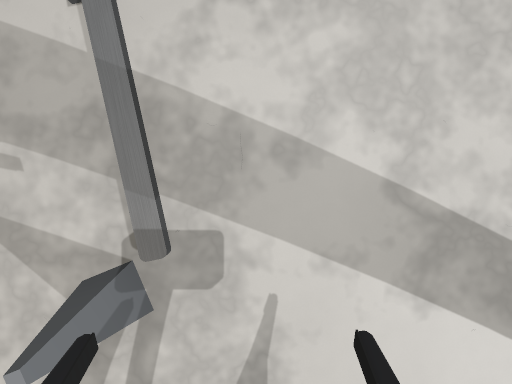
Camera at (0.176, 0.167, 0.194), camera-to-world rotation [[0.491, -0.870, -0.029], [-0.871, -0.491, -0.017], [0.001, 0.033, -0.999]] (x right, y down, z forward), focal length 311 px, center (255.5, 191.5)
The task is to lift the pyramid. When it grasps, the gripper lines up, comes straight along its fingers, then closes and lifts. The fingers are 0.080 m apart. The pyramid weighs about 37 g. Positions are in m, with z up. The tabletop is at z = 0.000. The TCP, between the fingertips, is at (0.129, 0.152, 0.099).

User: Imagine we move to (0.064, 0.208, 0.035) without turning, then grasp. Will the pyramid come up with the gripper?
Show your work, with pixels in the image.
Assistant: Open fingertips: (3, 332) and (157, 331)
Their height above the table: 0.035 m
Way in: clear.
The fingers overlap it by 0.021 m from their tips.
Width at the pads: 0.024 m
Once gripped, the pads press on it about 15° from head-on.
Weight: about 37 g
Center of mass: (97, 312)
The pads can hold that.
Answer: Yes

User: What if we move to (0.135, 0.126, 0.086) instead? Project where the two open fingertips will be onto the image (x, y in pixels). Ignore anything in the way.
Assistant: (187, 341) and (412, 338)

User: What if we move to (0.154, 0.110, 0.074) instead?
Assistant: (253, 303) and (456, 301)
